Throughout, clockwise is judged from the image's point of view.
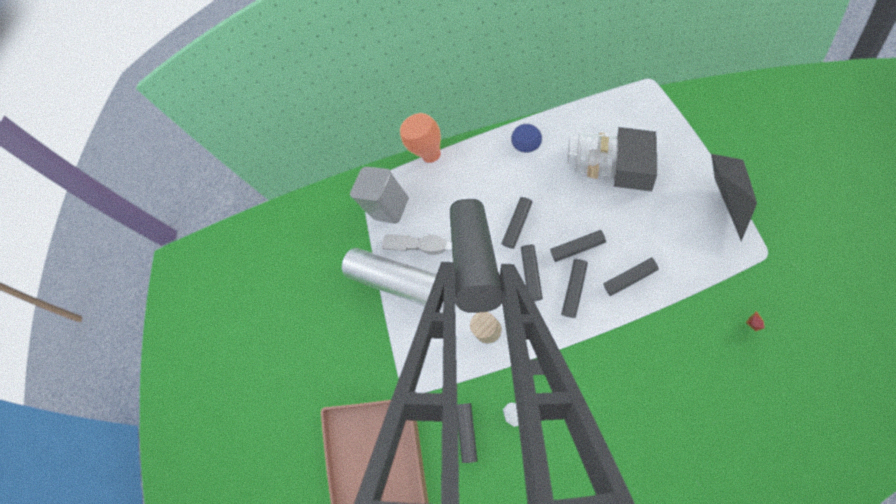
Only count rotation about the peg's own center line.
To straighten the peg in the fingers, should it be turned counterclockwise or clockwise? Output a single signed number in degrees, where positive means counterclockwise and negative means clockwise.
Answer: -6.8

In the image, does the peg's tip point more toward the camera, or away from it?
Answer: away

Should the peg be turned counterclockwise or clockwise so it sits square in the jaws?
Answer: clockwise
